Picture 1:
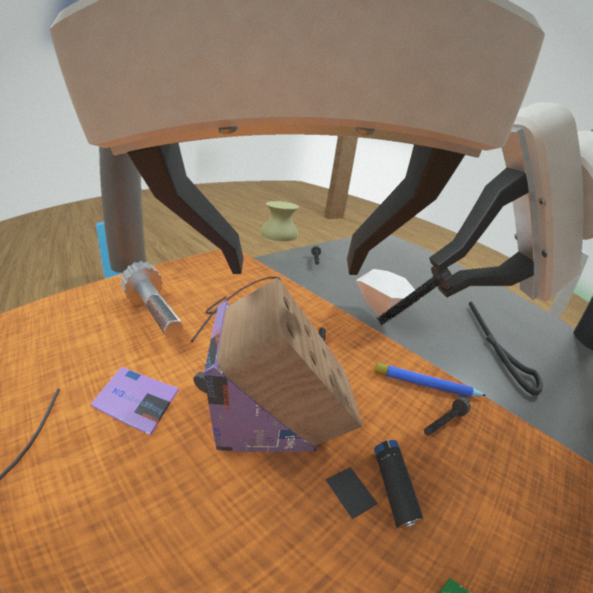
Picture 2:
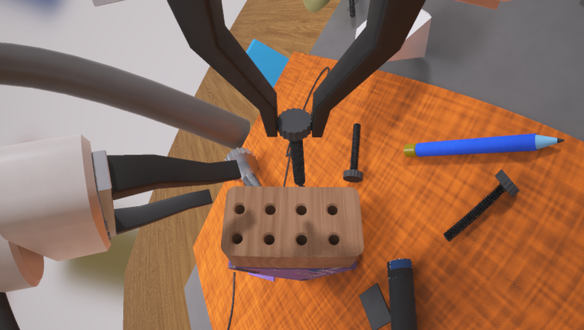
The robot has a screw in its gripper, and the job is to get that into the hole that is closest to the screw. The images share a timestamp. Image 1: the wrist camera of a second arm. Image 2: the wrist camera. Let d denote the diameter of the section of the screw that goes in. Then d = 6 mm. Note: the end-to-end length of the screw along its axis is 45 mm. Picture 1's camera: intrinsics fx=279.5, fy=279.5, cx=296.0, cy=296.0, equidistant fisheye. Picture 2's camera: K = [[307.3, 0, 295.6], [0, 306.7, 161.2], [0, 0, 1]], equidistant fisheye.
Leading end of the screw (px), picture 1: (378, 321)
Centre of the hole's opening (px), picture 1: (325, 355)
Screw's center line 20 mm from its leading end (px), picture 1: (410, 299)
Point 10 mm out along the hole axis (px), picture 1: (342, 346)
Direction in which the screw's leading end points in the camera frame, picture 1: [-0.81, 0.57, 0.15]
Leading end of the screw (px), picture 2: (299, 181)
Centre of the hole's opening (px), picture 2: (301, 209)
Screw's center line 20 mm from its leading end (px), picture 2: (297, 157)
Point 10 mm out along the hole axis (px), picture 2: (302, 202)
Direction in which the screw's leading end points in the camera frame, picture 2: [0.06, 0.60, 0.80]
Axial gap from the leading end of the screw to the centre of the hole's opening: 32.4 mm
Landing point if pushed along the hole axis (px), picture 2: (298, 206)
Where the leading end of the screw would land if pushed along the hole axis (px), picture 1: (323, 350)
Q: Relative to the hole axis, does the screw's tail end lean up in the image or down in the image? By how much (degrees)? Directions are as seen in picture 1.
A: 6 degrees up
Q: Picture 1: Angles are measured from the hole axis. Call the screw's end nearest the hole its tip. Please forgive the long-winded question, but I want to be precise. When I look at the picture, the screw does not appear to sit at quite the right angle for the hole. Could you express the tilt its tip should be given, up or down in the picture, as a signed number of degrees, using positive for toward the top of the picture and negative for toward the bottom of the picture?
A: +6°
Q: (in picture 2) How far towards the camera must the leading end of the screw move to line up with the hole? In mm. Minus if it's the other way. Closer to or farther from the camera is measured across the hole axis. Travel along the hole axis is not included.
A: +2.0
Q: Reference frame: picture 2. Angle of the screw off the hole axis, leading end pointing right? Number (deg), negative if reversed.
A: +4
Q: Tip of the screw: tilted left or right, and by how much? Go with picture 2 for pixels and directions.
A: Right by 4°
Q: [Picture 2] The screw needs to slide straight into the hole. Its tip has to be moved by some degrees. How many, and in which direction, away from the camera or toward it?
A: 5 degrees, away from the camera.
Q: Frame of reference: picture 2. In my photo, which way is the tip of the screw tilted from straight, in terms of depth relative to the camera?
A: Toward the camera
